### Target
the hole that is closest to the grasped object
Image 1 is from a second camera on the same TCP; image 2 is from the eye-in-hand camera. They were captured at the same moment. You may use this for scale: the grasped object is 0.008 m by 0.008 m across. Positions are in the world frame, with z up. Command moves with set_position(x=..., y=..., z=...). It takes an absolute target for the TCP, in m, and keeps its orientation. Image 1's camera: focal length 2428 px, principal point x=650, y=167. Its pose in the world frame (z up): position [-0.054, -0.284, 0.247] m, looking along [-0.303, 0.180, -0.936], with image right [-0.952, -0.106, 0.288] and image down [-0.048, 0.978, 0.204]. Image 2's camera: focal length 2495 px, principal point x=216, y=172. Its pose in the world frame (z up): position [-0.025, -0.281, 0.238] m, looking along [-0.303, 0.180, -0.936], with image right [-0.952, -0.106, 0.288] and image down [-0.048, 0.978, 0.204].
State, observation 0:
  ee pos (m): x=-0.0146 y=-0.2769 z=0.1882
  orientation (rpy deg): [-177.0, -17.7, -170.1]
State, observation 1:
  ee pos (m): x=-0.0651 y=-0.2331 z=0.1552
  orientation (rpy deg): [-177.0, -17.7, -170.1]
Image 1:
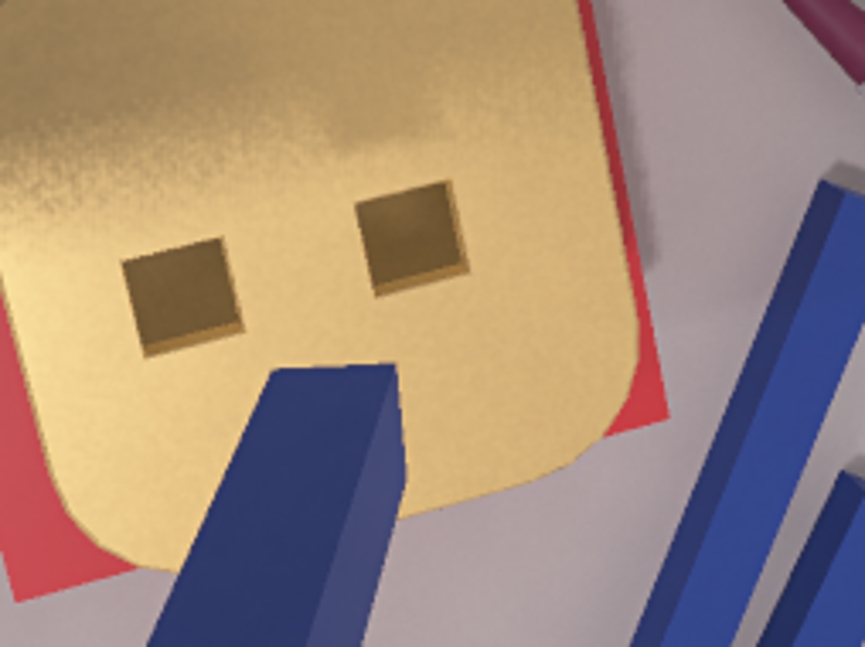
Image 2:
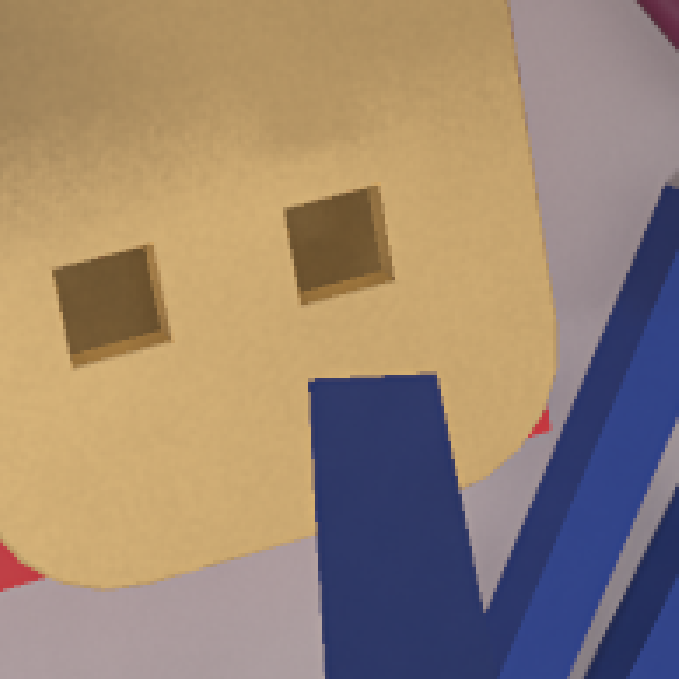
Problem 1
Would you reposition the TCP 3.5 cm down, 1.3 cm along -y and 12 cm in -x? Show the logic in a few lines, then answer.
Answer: Now at x=-0.0651 y=-0.2331 z=0.1552
Move by x=-0.1200 y=-0.0130 z=-0.0350
x: -0.0651 - 0.1200 = -0.1851
y: -0.2331 - 0.0130 = -0.2461
z: 0.1552 - 0.0350 = 0.1202
So: set_position(x=-0.1851, y=-0.2461, z=0.1202)
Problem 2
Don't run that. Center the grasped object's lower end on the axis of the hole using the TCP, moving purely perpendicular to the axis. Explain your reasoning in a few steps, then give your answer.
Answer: Now at x=-0.0651 y=-0.2331 z=0.1552
Move by x=0.0048 y=0.0037 z=0.0000
x: -0.0651 + 0.0048 = -0.0603
y: -0.2331 + 0.0037 = -0.2294
z: 0.1552 + 0.0000 = 0.1552
So: set_position(x=-0.0603, y=-0.2294, z=0.1552)
